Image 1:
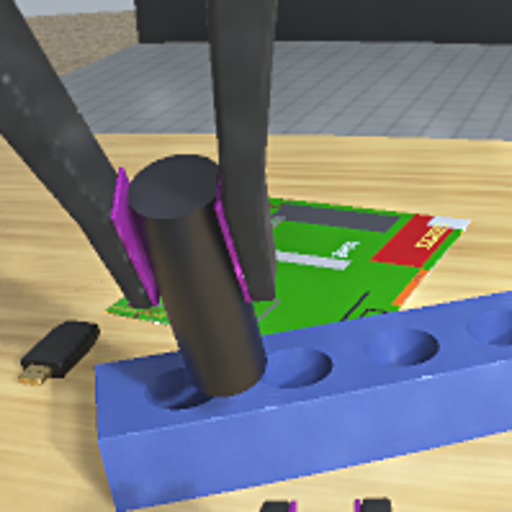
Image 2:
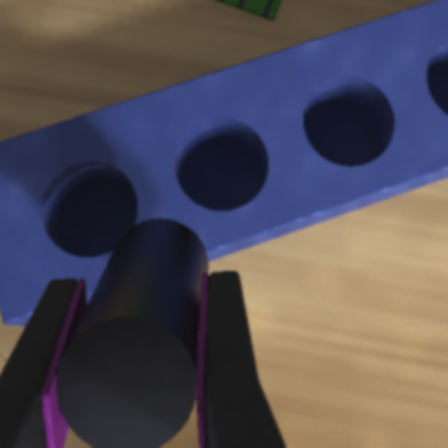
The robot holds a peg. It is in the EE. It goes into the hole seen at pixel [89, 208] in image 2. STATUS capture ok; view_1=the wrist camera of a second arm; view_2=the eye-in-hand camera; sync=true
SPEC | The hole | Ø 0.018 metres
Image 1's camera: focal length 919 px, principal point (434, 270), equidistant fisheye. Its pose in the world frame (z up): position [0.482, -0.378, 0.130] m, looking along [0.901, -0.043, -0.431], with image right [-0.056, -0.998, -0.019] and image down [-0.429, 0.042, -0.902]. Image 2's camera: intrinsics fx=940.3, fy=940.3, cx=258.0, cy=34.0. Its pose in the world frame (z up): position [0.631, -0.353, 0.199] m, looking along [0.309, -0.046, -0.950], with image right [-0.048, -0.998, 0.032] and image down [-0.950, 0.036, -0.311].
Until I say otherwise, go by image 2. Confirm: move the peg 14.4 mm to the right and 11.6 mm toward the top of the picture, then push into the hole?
No. That move goes the wrong way. Tilt the peg's rear end 20.6° toward the top of the picture, pivoting on its tip. Shift the peg 14.4 mm to the left and 11.6 mm toward the top of the picture. Then slide it straight in.
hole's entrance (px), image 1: (183, 387)
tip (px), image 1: (227, 364)
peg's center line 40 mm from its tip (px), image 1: (185, 223)
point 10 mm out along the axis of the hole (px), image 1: (176, 349)
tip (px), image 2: (159, 266)
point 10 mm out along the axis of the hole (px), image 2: (82, 201)
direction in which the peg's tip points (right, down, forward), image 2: [-0.02, -0.04, 1.00]
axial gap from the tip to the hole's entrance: 13.2 mm
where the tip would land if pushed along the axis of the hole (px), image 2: (164, 272)
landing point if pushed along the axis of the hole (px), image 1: (235, 417)
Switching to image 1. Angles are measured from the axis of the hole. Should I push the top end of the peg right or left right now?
Right
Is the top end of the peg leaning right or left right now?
Left
